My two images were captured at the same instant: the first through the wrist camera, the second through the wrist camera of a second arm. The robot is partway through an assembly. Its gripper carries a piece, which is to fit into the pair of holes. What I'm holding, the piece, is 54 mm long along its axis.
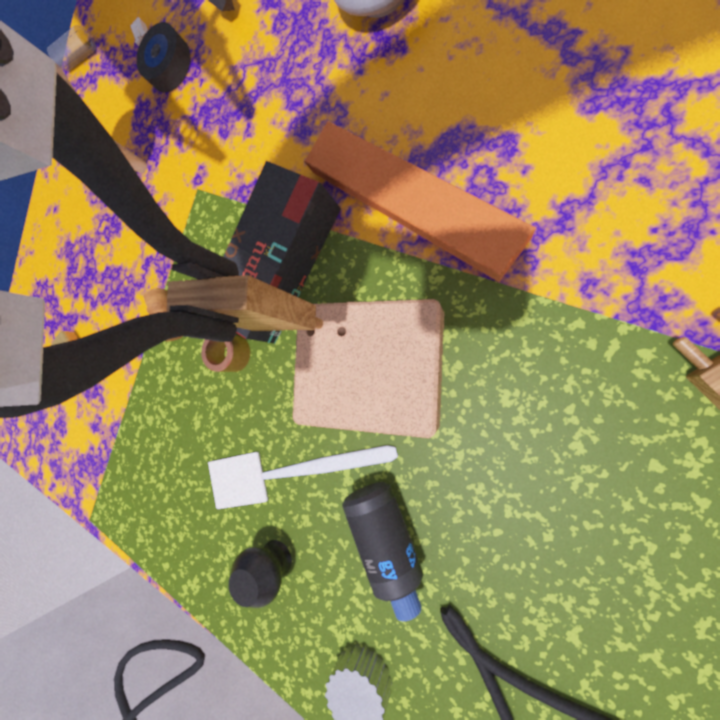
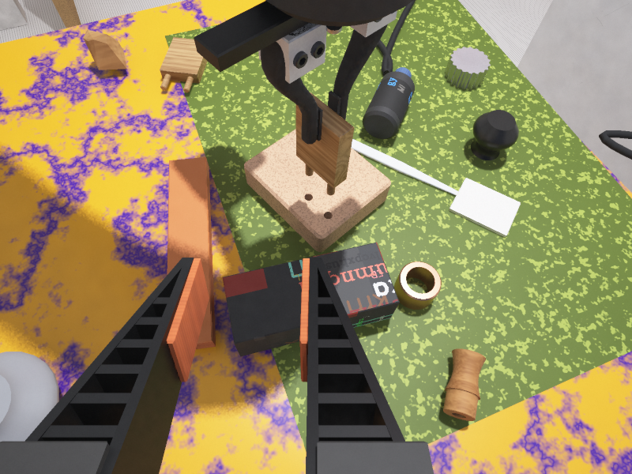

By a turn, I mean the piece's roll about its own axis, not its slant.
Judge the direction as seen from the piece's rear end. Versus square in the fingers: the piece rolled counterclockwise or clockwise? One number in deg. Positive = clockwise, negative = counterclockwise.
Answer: 0
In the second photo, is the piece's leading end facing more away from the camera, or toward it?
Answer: away
